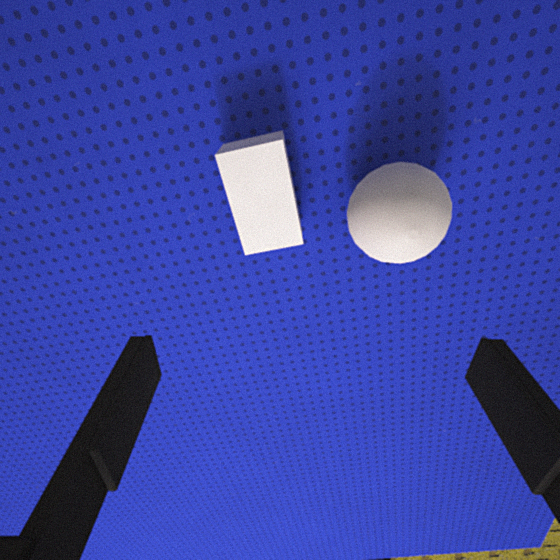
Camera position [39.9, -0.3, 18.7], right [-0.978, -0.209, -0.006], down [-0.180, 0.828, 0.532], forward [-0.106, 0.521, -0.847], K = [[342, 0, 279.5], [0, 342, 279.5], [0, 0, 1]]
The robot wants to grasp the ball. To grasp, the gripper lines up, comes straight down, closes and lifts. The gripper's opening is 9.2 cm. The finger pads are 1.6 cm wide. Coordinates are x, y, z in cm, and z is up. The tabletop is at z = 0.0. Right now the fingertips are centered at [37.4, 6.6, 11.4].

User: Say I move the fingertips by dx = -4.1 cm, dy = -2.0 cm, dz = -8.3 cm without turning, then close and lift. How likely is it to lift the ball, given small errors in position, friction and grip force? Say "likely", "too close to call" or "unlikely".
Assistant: too close to call

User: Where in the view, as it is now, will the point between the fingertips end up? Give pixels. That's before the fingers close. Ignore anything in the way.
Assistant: [394, 215]

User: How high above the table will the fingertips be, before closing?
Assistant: 3.1 cm

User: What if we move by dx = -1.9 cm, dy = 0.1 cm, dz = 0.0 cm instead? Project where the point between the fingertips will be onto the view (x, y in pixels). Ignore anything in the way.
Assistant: [372, 369]

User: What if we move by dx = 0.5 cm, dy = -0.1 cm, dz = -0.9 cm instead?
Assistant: [296, 329]

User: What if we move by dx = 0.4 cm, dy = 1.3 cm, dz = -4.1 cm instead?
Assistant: [287, 305]

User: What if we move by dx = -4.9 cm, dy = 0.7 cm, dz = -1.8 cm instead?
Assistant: [436, 356]

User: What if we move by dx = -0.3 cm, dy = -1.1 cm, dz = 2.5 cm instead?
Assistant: [352, 403]

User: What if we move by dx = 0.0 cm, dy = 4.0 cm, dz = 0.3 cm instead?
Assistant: [284, 444]

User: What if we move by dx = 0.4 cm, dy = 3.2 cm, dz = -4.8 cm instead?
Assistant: [280, 328]

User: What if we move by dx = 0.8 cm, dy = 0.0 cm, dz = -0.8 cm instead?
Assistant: [287, 334]
